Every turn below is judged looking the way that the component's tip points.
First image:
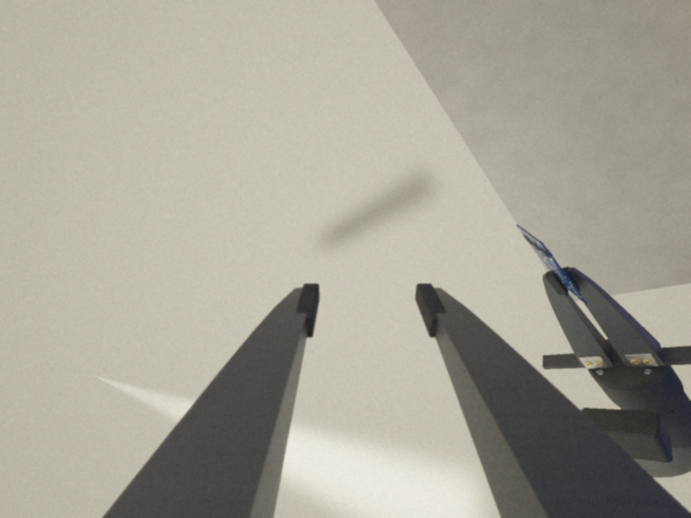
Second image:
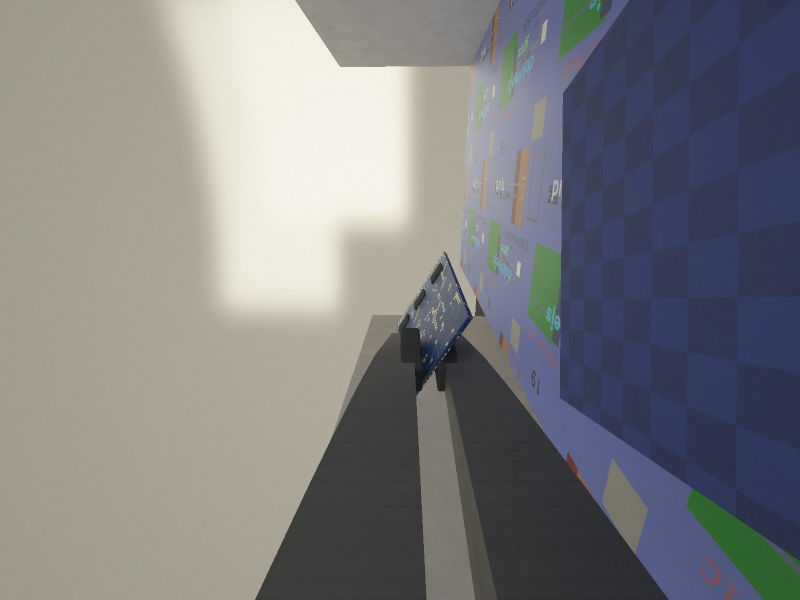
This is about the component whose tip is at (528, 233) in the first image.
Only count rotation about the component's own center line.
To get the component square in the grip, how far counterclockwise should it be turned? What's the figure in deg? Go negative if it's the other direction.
30
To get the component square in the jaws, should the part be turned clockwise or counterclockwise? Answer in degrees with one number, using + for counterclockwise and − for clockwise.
30
